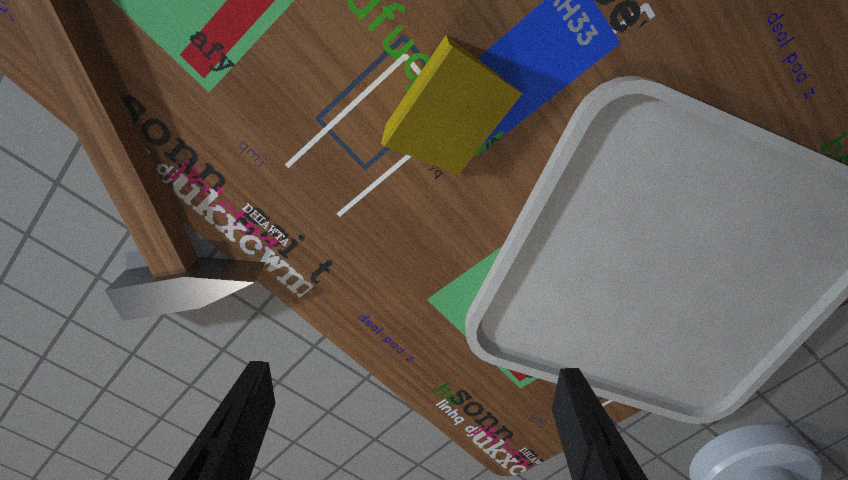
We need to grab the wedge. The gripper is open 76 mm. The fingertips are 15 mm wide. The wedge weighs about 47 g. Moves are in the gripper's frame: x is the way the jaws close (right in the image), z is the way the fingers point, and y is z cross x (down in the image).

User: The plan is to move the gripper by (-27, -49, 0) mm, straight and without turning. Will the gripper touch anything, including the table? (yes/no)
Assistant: no
